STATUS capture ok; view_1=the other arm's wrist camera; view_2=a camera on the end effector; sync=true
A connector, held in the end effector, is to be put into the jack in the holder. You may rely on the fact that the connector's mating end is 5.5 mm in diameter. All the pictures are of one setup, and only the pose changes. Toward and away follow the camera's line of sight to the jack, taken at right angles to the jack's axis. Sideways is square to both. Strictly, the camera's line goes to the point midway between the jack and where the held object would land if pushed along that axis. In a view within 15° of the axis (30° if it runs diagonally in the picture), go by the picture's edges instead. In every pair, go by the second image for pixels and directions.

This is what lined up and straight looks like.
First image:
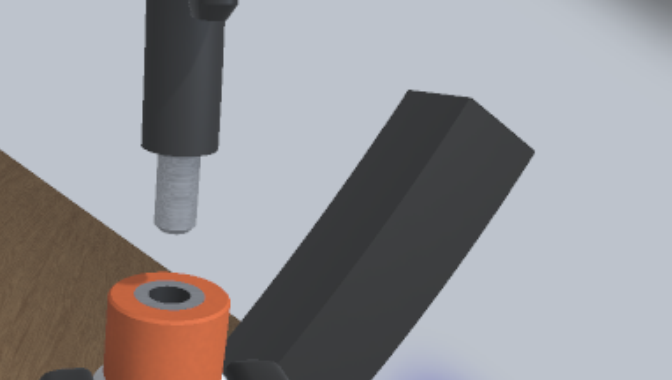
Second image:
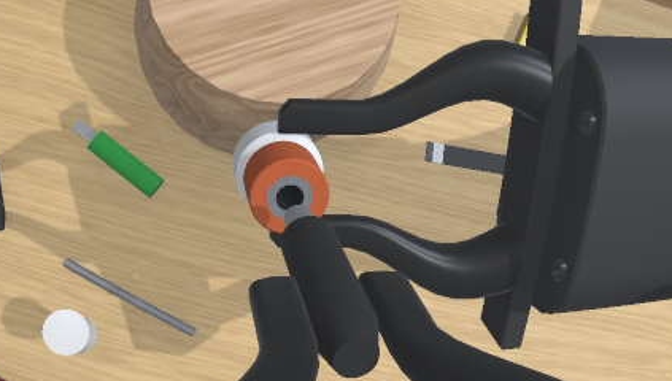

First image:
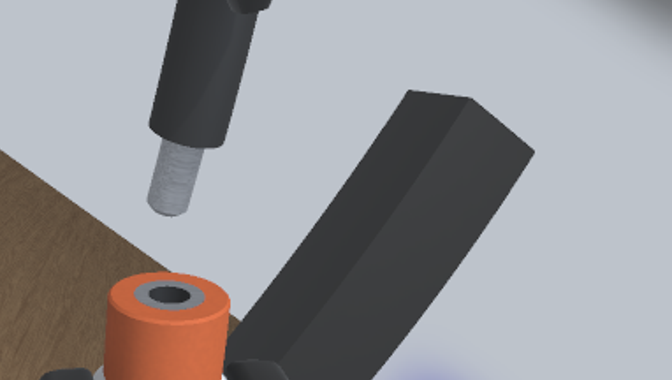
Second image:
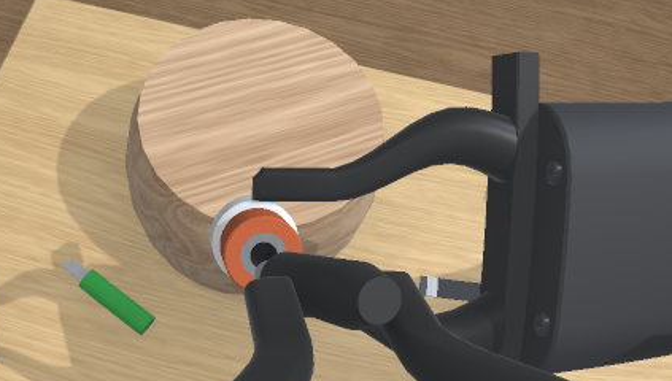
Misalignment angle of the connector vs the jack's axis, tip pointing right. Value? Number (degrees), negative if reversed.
-10.2
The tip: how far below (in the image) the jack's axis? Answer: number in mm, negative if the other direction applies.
1
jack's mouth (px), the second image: (263, 255)
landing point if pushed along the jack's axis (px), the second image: (259, 261)

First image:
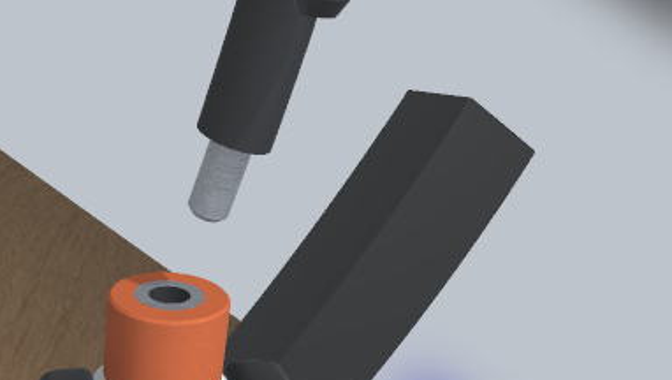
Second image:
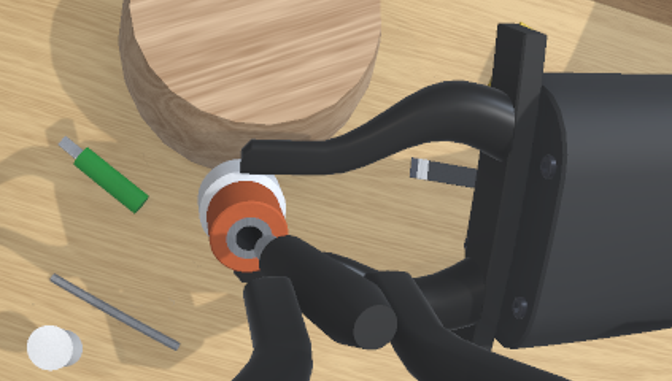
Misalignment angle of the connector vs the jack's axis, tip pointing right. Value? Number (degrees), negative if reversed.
-12.7
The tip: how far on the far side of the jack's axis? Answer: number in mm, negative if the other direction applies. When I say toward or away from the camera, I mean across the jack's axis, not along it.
-3
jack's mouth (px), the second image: (249, 238)
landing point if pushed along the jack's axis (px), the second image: (259, 222)
